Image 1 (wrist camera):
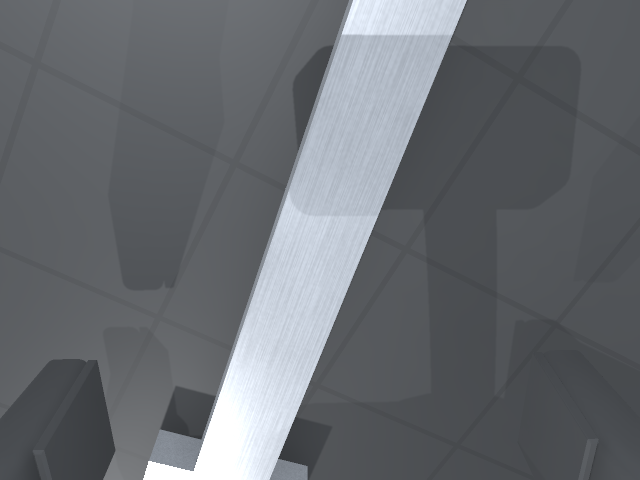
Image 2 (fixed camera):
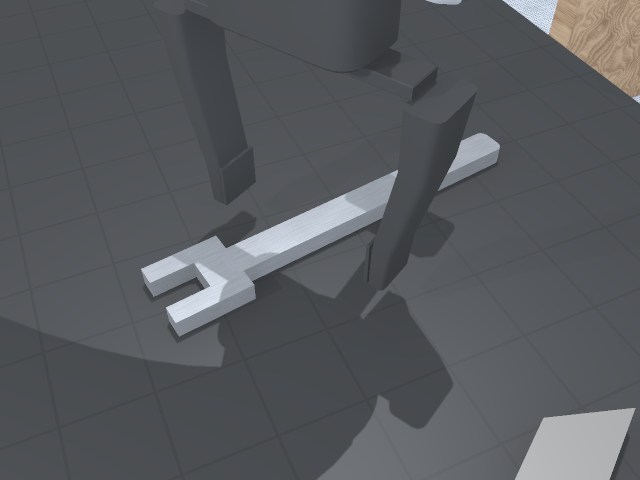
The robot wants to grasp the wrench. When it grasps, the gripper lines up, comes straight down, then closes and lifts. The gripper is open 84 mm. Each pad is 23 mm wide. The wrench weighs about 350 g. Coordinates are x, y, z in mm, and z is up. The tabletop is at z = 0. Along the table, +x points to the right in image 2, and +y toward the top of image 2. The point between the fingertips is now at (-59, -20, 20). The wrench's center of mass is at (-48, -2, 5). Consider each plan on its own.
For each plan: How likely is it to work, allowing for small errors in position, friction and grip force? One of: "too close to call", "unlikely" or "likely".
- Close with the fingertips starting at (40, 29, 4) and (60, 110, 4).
unlikely
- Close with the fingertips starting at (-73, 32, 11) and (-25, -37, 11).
too close to call
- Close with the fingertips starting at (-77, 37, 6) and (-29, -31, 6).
likely
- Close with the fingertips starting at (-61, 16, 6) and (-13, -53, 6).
likely
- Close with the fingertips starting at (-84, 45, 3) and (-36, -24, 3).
likely
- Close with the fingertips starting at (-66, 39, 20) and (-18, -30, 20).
unlikely
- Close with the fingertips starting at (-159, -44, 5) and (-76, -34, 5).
unlikely
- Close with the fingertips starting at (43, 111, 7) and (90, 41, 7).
unlikely
